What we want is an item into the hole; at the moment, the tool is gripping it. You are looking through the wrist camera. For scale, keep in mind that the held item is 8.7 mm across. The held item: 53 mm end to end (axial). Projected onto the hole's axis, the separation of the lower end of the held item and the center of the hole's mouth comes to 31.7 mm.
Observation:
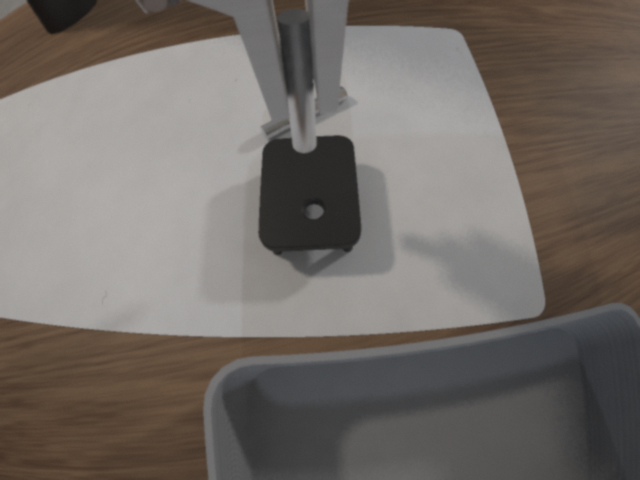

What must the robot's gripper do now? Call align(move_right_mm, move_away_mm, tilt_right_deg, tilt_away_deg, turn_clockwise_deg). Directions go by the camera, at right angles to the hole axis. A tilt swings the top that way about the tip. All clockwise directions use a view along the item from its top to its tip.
align(-0.4, -11.2, -2, -4, 0)
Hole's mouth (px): [313, 208]
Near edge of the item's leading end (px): [306, 152]
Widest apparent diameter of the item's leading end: 24 px
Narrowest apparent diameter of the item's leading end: 18 px
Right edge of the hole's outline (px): [323, 207]
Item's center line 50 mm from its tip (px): [294, 24]
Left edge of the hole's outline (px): [302, 210]
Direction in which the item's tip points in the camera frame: [0.03, 0.44, 0.90]
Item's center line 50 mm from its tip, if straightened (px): [288, 32]
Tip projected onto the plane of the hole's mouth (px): [310, 186]
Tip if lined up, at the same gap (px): [307, 169]
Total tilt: 4°
